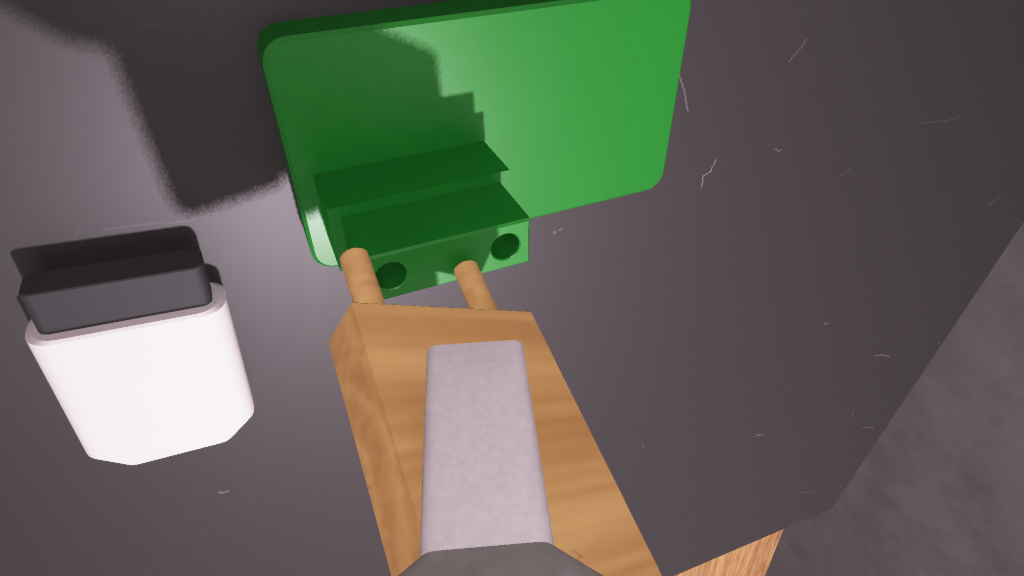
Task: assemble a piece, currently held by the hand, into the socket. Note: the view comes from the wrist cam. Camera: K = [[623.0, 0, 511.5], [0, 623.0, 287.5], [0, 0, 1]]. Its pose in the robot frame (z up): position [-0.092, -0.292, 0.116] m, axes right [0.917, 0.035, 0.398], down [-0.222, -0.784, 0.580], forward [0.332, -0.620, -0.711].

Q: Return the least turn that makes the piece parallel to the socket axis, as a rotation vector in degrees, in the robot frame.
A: [-15, 0, 0]

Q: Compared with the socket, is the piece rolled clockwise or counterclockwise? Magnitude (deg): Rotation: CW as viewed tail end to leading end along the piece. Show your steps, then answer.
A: Across its leading end, its midline runs from [340, 253] to [474, 267]
Matched to the socket, that would run from [335, 279] to [483, 243]
So it's rolled about 28° clockwise
So: clockwise, 28°

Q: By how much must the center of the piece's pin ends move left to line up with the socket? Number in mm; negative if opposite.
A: -5.2

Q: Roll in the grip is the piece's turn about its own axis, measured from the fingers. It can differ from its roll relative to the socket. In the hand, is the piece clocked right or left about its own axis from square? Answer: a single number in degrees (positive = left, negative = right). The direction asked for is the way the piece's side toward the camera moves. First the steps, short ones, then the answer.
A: Across its leading end, its midline runs from [340, 253] to [474, 267]
Square in the fingers, that would run from [335, 279] to [483, 243]
So it's rolled about 28° right
So: -28

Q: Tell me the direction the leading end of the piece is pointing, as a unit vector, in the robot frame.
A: [0.00, 0.26, -0.97]

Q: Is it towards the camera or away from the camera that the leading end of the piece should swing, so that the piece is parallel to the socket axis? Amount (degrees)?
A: away, 14°

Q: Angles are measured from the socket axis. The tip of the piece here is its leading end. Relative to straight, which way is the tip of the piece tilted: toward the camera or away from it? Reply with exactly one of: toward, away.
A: toward

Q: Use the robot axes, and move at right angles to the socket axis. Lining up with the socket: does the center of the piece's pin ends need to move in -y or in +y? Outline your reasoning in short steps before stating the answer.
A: Move right ≈ 5.2 mm, along [0.93, 0.35, 0.00]
Move away from the camera ≈ 5.2 mm, along [0.35, -0.93, 0.00]
y: 5.2 × 0.35 + 5.2 × -0.93 = -3.0 mm
So: -y

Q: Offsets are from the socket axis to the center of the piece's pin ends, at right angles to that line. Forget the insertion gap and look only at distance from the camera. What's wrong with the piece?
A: Too close to the camera.
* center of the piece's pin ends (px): [412, 260]
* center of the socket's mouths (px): [450, 261]
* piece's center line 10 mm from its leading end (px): [431, 310]
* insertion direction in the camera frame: [-0.40, -0.58, 0.71]
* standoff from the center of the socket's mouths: 1.6 mm
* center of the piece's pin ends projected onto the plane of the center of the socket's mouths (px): [409, 255]
